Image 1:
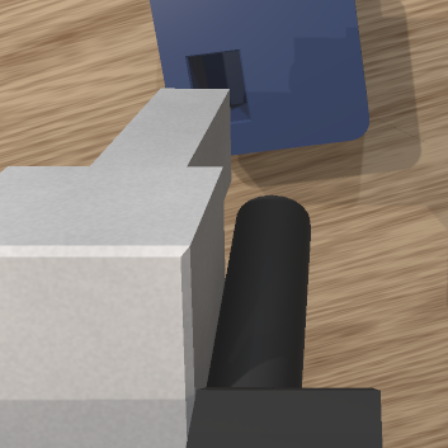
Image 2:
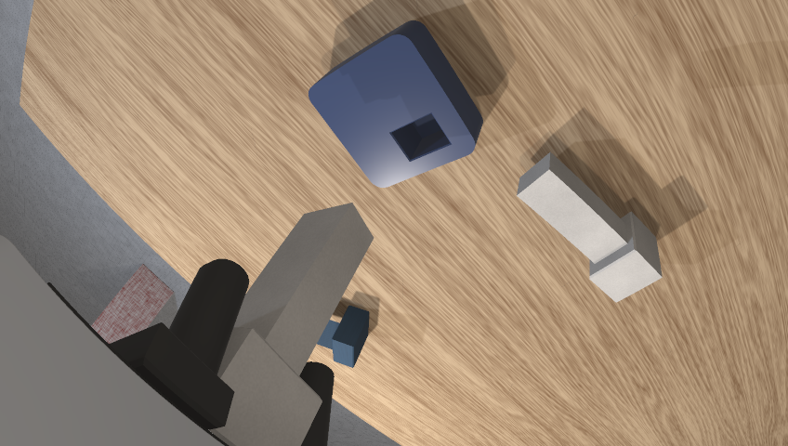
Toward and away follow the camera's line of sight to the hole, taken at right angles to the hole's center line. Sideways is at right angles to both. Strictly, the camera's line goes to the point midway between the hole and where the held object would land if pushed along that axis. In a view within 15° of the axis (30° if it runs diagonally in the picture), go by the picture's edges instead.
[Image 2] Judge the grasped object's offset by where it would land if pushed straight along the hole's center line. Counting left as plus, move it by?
-11.5 mm

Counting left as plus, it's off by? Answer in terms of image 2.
11.5 mm

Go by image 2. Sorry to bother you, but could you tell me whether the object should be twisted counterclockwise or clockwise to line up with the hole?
Counterclockwise
